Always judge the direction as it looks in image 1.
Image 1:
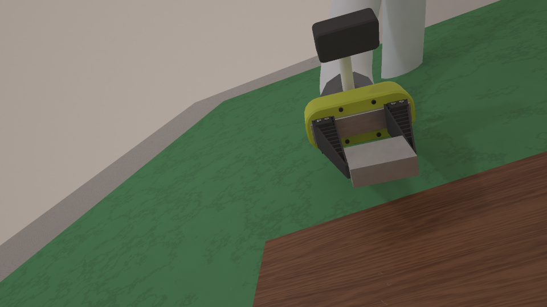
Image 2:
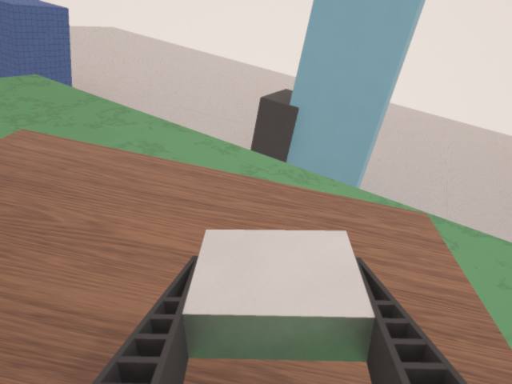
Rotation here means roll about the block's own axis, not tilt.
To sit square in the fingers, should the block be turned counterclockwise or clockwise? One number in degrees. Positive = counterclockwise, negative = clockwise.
0.0
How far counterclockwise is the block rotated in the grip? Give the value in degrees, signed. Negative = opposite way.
0.0
